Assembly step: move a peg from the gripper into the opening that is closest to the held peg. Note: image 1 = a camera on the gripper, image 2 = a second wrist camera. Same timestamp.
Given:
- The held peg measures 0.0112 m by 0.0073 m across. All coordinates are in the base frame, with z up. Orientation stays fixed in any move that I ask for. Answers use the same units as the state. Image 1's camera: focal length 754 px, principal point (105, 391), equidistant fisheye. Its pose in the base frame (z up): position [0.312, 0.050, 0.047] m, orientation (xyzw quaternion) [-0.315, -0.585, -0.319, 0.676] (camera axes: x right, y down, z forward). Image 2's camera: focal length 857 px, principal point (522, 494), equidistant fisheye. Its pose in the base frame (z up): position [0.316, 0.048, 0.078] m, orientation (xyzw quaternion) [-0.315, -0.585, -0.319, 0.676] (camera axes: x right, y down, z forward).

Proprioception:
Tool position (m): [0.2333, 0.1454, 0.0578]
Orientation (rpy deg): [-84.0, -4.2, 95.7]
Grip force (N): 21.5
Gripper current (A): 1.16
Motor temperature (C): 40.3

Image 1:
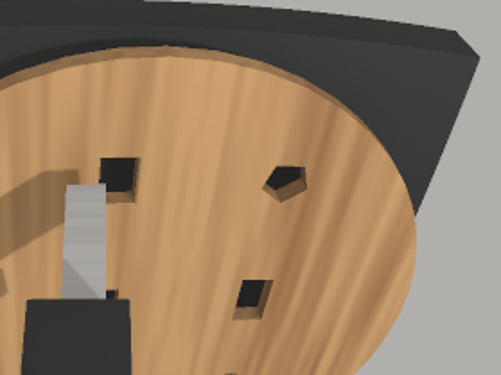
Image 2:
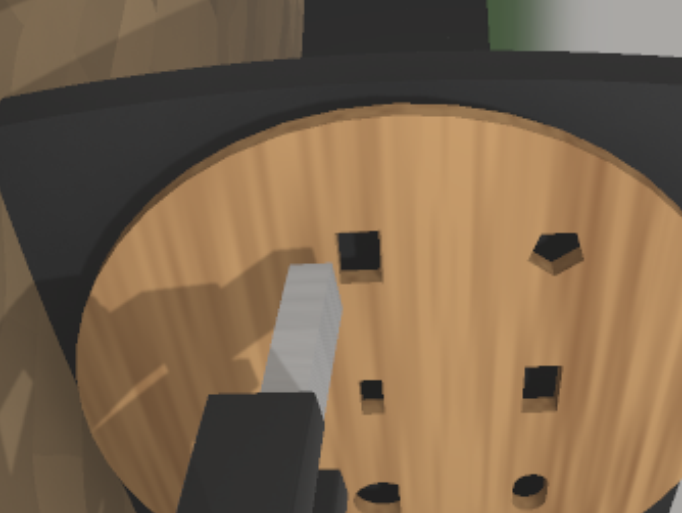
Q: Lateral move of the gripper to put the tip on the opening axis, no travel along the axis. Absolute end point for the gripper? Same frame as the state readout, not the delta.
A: [0.2333, 0.1459, 0.0648]
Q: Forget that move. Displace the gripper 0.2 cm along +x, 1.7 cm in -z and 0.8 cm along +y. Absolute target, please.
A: [0.2353, 0.1534, 0.0408]
